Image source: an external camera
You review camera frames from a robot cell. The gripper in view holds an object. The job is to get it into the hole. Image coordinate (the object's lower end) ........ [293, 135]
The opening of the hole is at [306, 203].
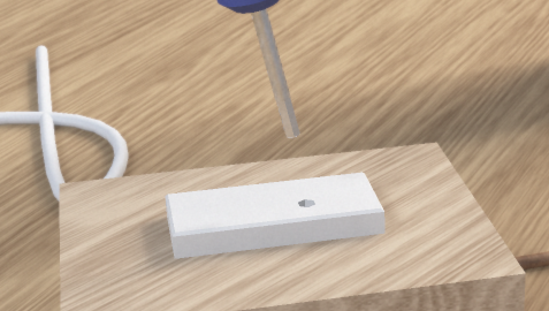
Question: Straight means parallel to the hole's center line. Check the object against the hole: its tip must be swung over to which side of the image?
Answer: Left
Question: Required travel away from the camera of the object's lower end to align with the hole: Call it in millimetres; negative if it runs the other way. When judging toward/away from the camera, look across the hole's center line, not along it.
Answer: 0.1
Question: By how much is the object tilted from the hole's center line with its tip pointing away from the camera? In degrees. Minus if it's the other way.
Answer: 2
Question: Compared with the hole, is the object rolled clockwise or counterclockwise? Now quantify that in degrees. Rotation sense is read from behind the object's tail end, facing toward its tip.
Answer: Can't tell exactly from this view: probably between 19 degrees clockwise and 15 degrees counterclockwise. A closer look or another angle would help.
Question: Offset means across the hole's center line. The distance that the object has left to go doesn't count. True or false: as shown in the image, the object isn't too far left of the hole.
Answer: False
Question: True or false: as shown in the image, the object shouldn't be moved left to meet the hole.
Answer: True
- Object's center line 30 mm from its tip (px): [261, 19]
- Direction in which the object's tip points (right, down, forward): [0.23, 0.86, 0.45]
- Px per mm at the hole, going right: 4.1
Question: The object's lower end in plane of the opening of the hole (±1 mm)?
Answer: No
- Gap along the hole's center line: 18.4 mm
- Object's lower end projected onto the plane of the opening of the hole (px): [296, 204]
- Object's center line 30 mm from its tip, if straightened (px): [287, 14]
